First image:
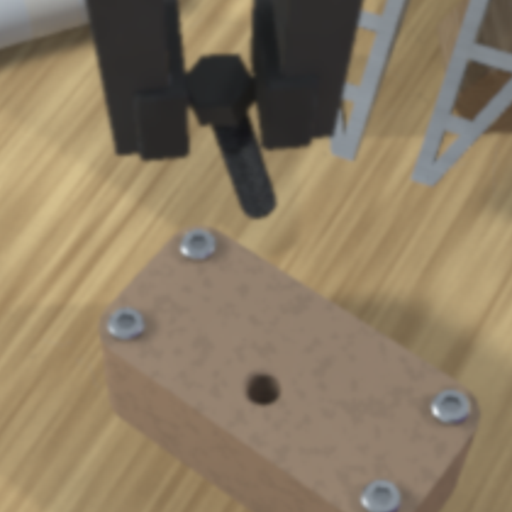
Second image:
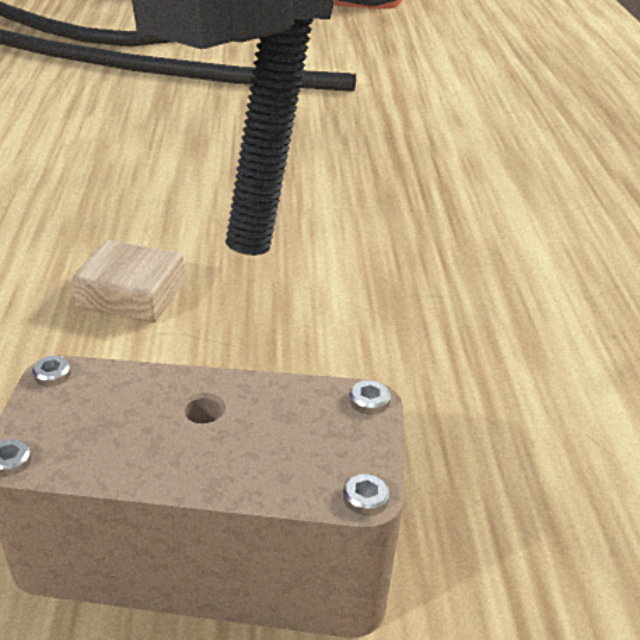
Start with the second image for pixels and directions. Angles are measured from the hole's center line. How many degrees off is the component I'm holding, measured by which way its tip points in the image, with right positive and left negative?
-10.0°

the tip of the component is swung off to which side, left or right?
left

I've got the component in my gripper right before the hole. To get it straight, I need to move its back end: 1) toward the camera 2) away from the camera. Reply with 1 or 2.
1

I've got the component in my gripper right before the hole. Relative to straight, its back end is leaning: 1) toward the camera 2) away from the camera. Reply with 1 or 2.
2

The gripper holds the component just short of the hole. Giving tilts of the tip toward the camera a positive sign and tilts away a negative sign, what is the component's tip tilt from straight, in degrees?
+6.8°

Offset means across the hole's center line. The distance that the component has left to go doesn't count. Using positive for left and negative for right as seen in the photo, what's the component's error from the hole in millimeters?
-7.4 mm

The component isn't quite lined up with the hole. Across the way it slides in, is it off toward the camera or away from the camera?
toward
